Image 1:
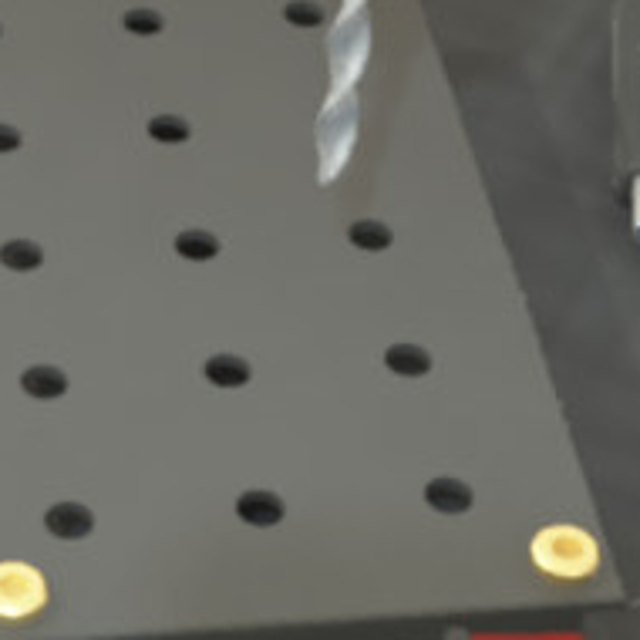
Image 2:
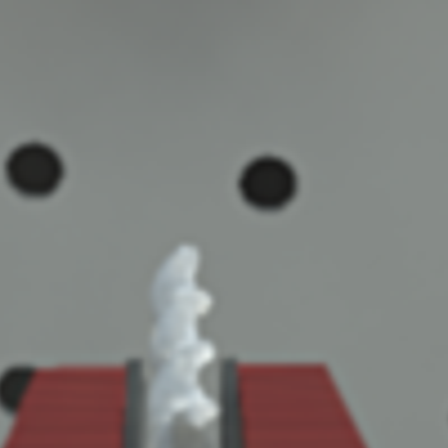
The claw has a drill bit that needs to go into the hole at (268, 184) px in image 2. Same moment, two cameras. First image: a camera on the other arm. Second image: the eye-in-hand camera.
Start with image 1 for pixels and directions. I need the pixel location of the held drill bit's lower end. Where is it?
[329, 171]

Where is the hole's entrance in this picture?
[227, 370]

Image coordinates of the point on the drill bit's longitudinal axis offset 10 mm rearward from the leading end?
[339, 97]

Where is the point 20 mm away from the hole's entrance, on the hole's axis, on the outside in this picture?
[243, 236]

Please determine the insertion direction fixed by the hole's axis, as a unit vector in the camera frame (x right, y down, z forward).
[-0.03, 0.72, 0.70]

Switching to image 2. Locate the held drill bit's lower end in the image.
[179, 271]

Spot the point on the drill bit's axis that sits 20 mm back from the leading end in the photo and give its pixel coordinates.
[181, 361]

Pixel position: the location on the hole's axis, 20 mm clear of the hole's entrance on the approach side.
[278, 252]

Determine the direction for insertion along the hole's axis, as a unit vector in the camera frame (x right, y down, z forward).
[-0.01, -0.23, 0.97]

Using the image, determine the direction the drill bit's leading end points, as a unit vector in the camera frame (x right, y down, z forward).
[-0.01, -0.23, 0.97]

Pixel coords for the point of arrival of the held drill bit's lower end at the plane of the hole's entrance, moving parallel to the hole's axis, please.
[178, 168]

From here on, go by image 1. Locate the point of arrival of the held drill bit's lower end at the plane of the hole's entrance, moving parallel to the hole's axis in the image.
[299, 372]

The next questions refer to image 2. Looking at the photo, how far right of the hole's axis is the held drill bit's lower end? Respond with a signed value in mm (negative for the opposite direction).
-7.6

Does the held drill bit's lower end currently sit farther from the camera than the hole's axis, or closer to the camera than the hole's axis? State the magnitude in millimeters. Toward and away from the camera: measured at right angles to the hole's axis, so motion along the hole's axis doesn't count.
2.1 mm closer

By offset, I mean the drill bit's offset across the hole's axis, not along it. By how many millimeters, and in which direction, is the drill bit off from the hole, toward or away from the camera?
2.1 mm toward the camera
